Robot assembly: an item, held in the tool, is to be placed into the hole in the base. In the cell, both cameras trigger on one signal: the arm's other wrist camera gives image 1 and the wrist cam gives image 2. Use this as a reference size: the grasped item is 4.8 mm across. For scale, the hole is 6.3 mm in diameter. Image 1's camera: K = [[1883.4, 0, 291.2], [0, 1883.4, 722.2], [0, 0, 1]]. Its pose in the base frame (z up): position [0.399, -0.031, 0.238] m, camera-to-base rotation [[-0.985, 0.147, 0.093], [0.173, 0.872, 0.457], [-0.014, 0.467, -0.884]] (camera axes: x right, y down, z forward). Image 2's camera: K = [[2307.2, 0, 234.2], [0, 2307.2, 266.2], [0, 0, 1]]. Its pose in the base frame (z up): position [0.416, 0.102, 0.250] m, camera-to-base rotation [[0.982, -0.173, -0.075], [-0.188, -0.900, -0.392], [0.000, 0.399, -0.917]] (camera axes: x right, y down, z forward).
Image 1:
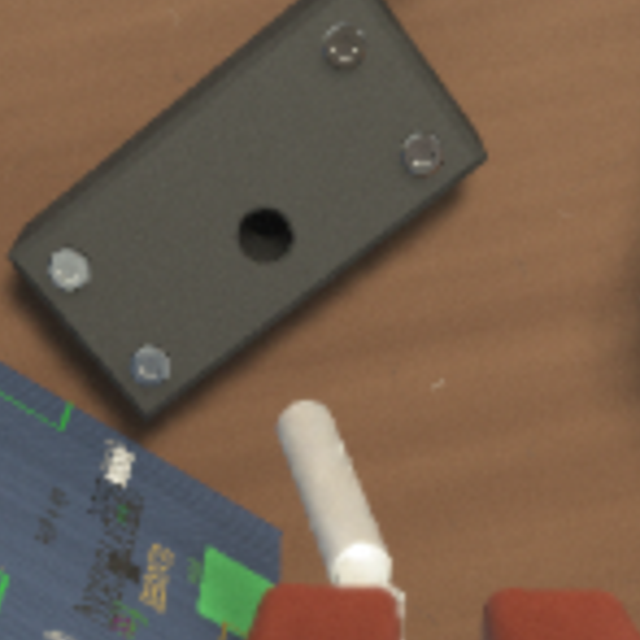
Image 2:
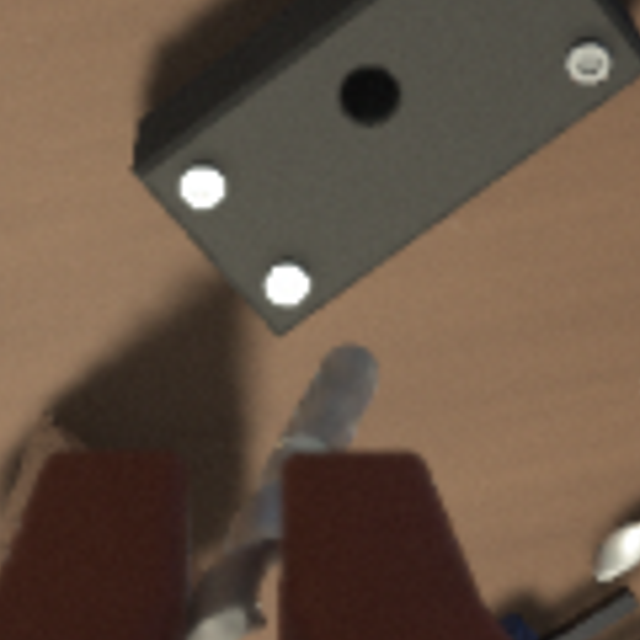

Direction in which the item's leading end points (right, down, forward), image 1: [-0.18, -0.60, 0.78]
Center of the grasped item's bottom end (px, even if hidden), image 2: [351, 371]
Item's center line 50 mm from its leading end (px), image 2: [229, 609]
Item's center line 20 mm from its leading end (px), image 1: [351, 545]
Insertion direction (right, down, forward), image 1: [0.01, -0.47, 0.88]
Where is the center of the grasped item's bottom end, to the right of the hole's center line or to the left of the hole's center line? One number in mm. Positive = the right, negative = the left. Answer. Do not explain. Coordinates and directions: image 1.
5.1
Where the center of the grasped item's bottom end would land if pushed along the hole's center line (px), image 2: [322, 96]
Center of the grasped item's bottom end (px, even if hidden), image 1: [303, 423]
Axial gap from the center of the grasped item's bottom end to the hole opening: 66.6 mm
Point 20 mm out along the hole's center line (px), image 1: [259, 282]
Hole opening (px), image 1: [264, 237]
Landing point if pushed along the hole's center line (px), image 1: [308, 237]
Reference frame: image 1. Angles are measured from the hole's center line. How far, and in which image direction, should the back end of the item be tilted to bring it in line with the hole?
11° to the left
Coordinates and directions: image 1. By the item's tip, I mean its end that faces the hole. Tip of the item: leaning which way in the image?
Left
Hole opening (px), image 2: [370, 95]
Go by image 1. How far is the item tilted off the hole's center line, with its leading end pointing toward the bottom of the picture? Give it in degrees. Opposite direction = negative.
-9
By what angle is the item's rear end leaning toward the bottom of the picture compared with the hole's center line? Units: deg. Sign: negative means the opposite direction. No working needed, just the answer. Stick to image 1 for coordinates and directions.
9
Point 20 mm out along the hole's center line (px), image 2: [381, 162]
